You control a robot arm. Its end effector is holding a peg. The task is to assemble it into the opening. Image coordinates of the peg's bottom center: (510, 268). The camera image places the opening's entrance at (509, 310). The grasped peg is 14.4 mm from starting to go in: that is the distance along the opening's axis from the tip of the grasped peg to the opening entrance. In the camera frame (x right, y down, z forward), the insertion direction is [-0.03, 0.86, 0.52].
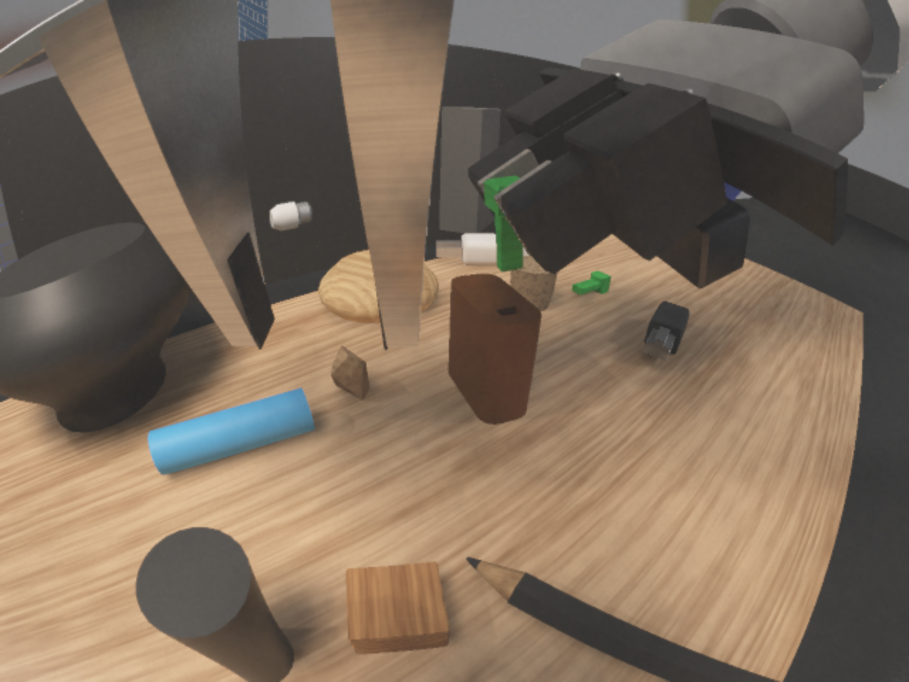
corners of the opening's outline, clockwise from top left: (495, 309), (516, 305), (523, 311), (502, 315)
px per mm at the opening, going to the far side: 1.4
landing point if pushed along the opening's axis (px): (506, 310)
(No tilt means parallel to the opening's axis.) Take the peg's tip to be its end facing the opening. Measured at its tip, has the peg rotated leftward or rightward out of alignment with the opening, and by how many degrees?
Rightward, 5.5°
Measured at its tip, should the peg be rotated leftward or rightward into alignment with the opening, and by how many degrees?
Leftward, 5.5°
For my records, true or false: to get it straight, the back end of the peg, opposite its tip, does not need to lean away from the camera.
False
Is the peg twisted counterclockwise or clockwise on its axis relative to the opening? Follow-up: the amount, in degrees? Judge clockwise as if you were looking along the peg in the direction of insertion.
5.3° clockwise
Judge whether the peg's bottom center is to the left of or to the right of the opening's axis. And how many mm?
1 mm left
